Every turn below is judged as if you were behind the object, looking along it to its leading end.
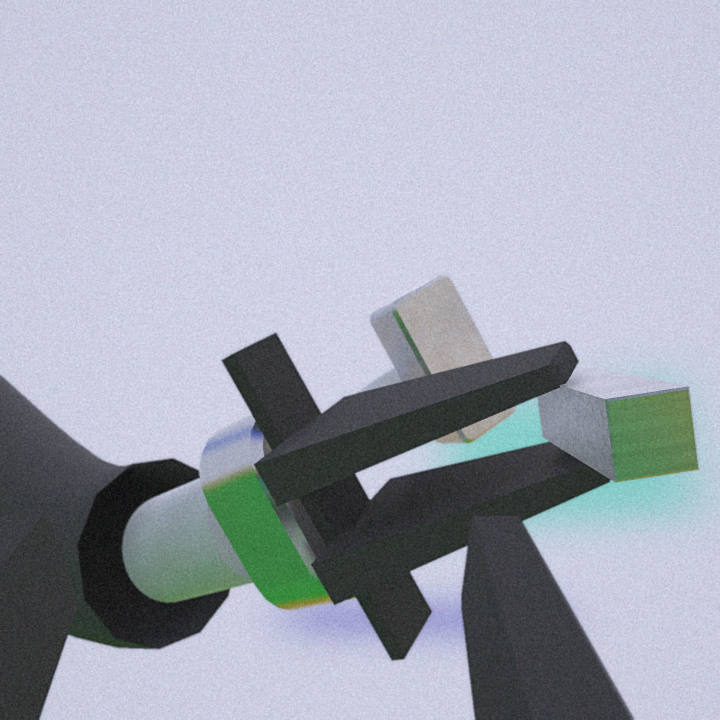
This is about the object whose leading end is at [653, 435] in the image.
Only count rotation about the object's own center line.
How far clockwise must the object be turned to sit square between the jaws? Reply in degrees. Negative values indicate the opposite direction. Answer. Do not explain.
+20
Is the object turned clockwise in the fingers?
no
